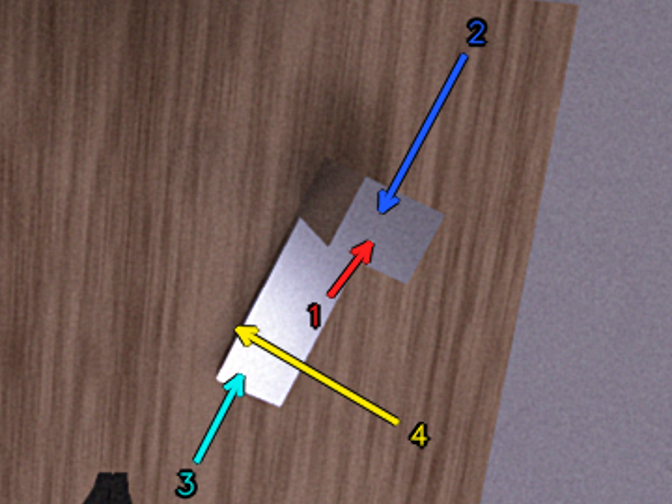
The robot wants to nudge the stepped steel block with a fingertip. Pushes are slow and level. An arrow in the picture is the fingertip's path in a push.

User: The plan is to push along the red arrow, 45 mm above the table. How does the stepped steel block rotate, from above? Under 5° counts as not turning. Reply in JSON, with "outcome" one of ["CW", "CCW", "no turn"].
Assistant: {"outcome": "no turn"}
